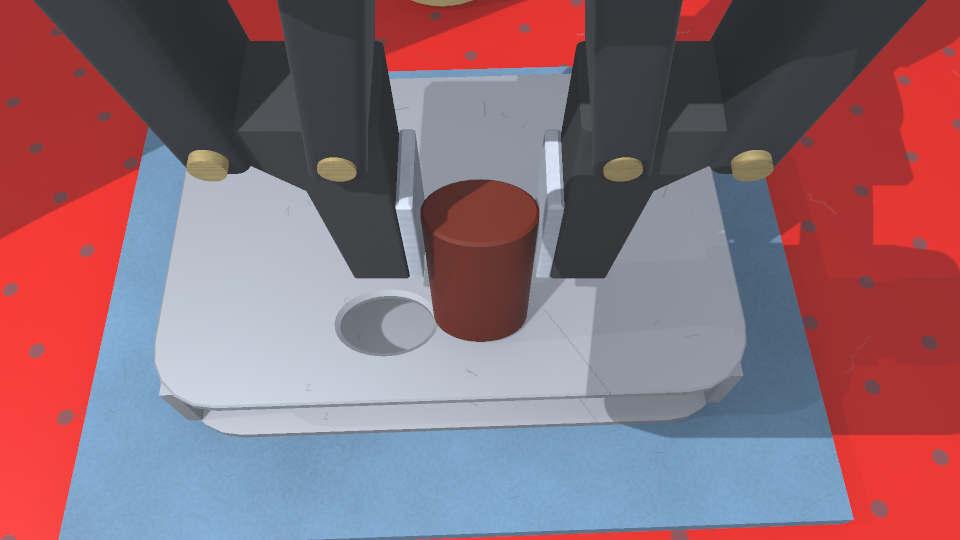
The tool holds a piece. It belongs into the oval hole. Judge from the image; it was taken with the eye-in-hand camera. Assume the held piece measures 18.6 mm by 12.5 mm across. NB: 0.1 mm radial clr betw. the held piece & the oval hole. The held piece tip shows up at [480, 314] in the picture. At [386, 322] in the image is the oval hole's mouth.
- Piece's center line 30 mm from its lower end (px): [480, 237]
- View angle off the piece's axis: 25°
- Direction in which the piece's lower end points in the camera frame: [0.00, 0.47, 0.88]
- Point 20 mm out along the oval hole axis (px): [373, 275]
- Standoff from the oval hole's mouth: 1.2 mm
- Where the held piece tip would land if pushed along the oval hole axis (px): [480, 316]
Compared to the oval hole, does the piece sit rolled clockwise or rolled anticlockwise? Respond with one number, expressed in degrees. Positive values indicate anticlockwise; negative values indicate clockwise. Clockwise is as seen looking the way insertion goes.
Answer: -2
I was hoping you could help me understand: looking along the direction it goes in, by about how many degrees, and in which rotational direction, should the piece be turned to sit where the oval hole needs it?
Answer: 2° counterclockwise
